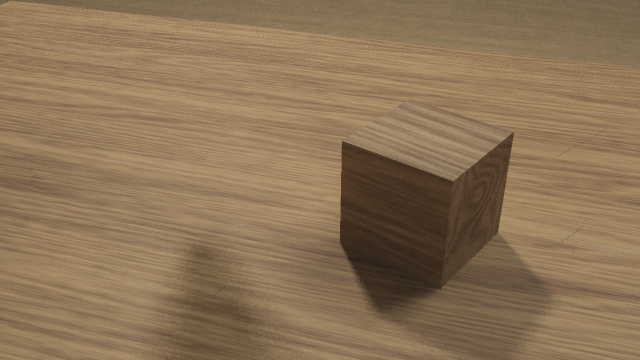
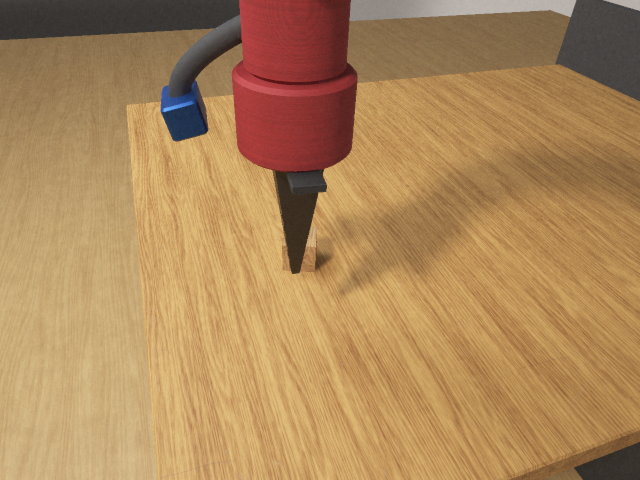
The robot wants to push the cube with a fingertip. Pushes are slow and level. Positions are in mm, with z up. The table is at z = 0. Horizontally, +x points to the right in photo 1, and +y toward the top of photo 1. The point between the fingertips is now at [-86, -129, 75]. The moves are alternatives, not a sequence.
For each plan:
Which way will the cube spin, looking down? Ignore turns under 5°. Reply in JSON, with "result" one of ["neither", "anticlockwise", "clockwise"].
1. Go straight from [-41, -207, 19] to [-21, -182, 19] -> {"result": "clockwise"}
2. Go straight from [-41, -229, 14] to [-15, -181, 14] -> {"result": "clockwise"}
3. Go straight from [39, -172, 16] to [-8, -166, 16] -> {"result": "anticlockwise"}
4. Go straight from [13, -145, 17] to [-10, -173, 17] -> {"result": "anticlockwise"}
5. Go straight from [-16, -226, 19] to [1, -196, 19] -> {"result": "anticlockwise"}
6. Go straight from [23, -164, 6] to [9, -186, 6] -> {"result": "clockwise"}
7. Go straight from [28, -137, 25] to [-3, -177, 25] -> {"result": "anticlockwise"}
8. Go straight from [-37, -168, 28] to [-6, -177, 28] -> {"result": "clockwise"}
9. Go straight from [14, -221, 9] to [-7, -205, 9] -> {"result": "clockwise"}
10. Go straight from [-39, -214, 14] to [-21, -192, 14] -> {"result": "clockwise"}
